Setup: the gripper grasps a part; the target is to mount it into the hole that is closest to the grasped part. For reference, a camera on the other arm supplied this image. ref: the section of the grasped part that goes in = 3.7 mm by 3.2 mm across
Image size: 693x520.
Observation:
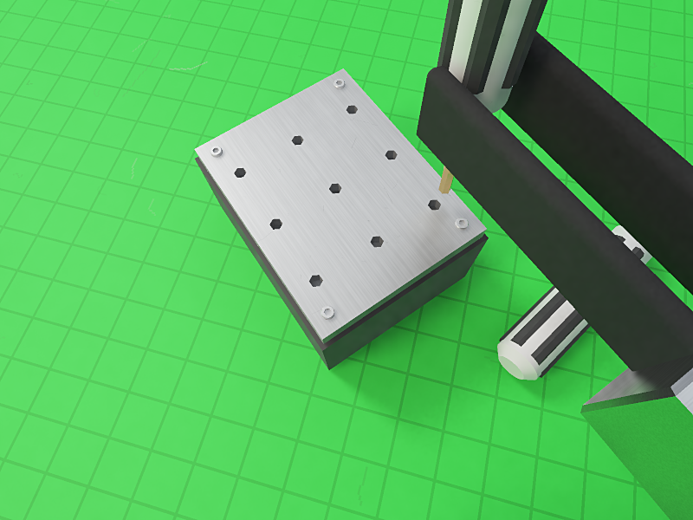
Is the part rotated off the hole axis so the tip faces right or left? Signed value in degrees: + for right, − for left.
2
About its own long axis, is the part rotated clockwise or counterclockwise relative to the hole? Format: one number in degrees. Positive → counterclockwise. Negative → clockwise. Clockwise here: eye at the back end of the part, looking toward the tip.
0
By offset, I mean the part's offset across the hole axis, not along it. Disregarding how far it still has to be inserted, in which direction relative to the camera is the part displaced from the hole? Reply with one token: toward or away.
away
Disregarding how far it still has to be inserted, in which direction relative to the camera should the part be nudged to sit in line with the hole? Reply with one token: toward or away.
toward
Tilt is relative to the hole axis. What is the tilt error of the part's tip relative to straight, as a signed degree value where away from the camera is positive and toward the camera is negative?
-4°
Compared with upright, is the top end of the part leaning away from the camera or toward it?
away
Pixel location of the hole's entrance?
(434, 204)
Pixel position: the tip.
(444, 189)
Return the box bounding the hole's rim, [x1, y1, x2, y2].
[428, 199, 440, 210]
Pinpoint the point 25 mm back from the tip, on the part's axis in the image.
(460, 131)
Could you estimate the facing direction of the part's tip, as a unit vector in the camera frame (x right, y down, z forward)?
[0.02, 0.45, 0.89]
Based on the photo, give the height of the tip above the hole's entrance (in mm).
7.2 mm
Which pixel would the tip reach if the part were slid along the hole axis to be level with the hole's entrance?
(440, 201)
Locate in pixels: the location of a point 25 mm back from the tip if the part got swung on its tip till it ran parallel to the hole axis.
(461, 137)
